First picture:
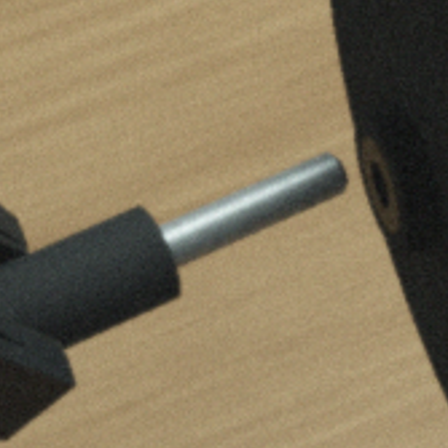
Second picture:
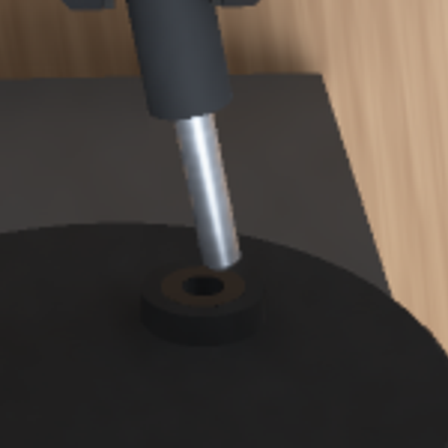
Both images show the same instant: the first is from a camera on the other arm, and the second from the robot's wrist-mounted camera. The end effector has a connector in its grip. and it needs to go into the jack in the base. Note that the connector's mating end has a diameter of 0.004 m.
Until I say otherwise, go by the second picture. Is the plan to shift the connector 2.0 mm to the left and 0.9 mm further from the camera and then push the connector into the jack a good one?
Not yet. Swing the connector's back end 9.8 degrees to the right, pivoting on its tip. Then make that move, and push it straight in.
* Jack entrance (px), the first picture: (380, 184)
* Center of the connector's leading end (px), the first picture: (340, 170)
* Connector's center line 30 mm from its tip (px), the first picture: (31, 308)
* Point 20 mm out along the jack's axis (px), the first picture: (163, 247)
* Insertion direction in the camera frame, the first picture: [0.95, -0.25, 0.18]
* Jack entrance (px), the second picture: (203, 286)
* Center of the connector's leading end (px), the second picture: (222, 263)
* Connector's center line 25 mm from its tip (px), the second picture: (177, 37)
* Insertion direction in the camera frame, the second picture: [0.02, 0.97, 0.23]
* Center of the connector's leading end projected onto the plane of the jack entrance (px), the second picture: (222, 290)
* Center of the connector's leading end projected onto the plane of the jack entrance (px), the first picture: (372, 160)

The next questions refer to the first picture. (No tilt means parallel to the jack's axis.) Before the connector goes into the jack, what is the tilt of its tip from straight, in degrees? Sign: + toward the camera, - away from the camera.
-6.0°

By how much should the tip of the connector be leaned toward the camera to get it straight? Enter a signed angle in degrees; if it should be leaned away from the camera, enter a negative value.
6.0°
